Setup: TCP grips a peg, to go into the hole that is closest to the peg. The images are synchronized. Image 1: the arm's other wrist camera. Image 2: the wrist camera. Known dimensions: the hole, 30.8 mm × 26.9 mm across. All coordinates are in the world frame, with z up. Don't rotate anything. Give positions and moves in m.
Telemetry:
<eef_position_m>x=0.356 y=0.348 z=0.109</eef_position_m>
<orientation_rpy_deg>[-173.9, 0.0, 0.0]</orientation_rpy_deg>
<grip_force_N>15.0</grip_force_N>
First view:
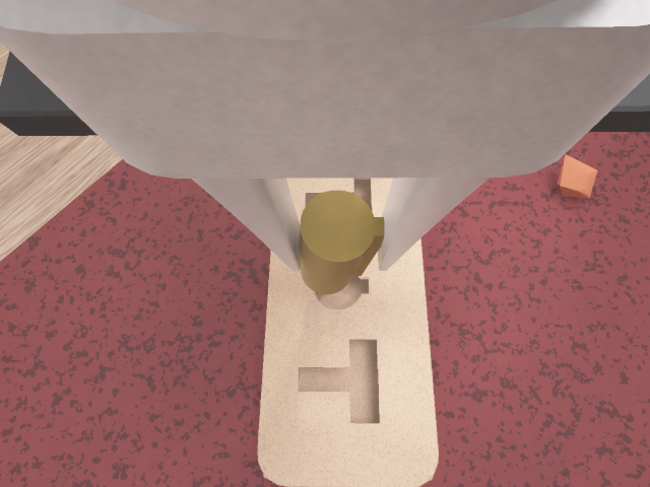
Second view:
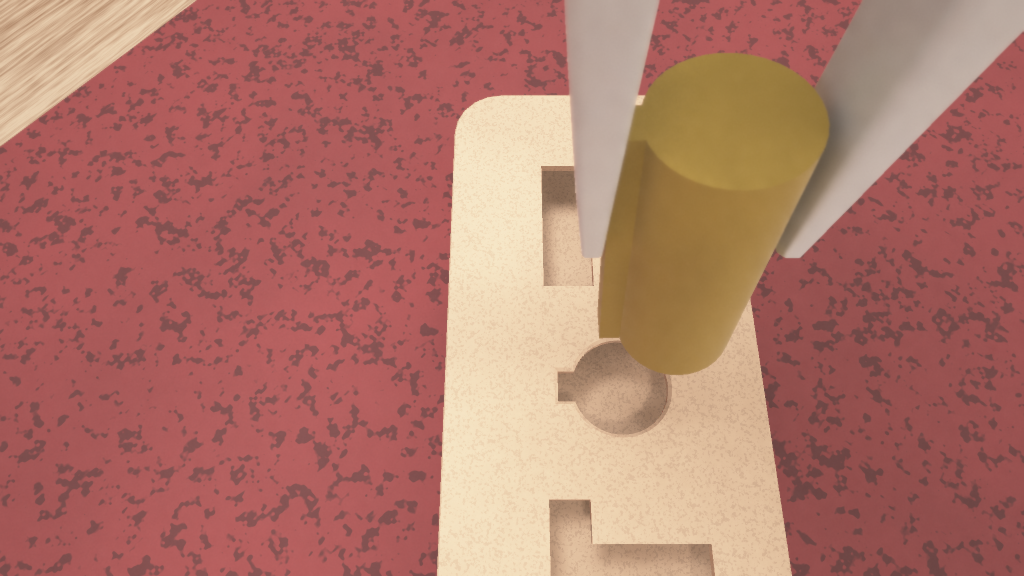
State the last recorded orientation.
[-173.9, 0.0, 0.0]
